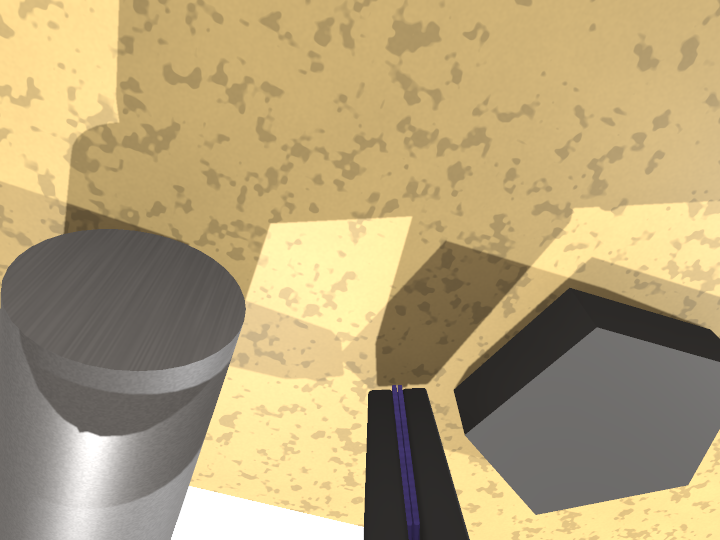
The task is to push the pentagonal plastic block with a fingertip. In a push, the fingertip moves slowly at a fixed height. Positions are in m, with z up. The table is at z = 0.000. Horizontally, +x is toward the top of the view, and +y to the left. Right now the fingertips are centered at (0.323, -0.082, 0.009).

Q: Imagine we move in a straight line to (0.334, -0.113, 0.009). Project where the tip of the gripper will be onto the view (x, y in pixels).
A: (538, 369)

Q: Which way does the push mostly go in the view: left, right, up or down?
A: right

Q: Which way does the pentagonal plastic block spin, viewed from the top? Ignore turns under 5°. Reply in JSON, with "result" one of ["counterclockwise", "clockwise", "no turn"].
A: {"result": "clockwise"}

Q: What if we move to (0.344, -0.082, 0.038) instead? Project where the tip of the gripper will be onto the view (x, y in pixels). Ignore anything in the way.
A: (418, 452)
